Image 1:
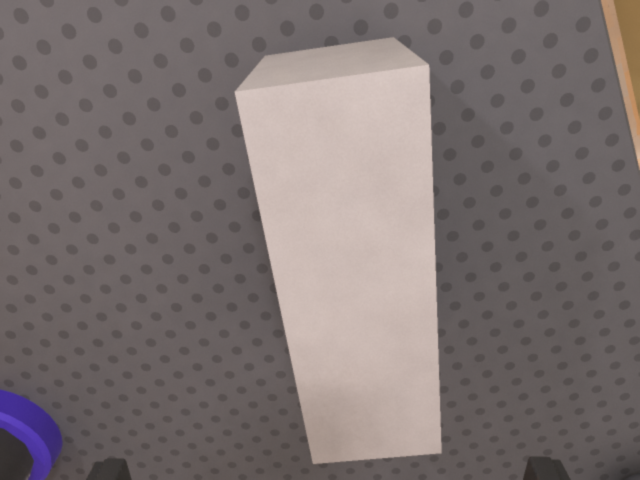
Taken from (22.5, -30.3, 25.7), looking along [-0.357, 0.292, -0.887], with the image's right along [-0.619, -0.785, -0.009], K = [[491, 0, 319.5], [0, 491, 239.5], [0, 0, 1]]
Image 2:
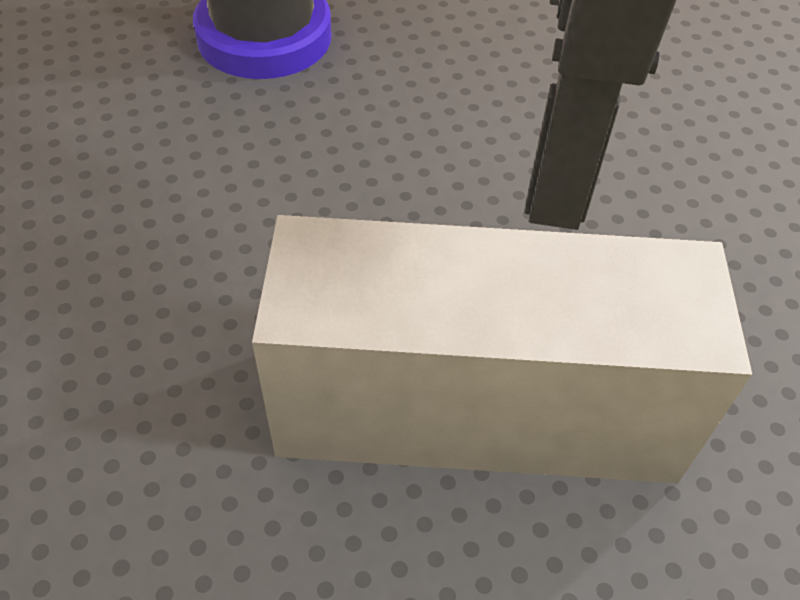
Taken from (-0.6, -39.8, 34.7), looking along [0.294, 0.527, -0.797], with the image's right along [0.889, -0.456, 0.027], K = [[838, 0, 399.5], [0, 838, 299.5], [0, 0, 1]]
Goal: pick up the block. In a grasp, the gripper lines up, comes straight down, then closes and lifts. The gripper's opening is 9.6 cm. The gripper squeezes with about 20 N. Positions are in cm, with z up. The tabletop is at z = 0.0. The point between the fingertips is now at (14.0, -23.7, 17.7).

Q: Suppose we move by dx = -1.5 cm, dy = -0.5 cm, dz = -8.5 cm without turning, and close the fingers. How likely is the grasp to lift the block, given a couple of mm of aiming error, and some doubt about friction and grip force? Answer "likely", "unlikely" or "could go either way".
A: could go either way
